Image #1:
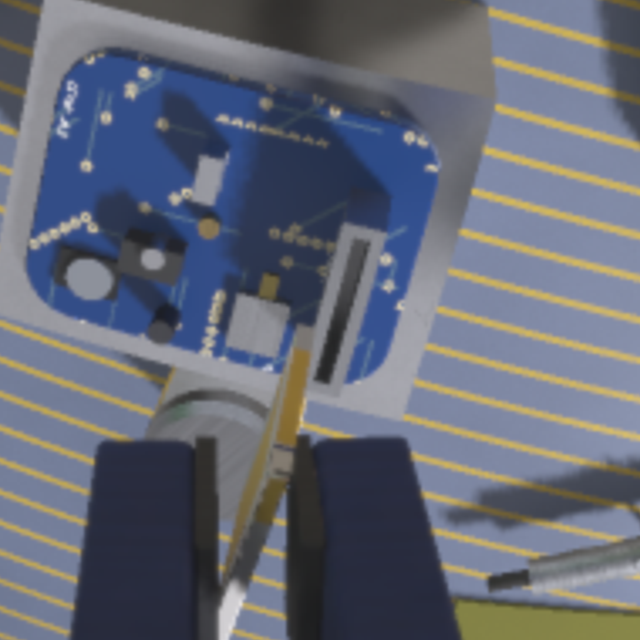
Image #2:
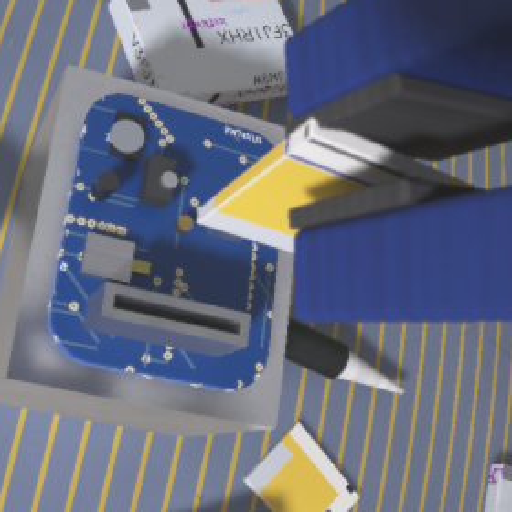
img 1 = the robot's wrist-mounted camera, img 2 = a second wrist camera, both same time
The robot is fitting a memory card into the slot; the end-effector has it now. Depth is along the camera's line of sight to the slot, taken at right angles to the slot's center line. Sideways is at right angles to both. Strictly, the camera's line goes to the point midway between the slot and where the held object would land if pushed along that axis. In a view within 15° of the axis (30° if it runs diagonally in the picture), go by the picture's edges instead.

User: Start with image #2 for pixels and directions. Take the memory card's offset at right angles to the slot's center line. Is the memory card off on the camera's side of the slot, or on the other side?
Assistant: the other side
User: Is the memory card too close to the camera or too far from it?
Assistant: Too far
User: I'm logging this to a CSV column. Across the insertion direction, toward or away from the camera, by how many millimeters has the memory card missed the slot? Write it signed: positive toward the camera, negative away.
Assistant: -4.9
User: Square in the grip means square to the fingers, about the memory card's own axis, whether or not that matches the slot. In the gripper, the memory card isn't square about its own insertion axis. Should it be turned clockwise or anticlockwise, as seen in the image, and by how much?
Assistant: anticlockwise, 14°
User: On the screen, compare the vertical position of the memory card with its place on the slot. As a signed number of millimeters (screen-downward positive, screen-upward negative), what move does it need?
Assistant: +2.8 mm
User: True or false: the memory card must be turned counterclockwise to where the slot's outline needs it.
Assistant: True
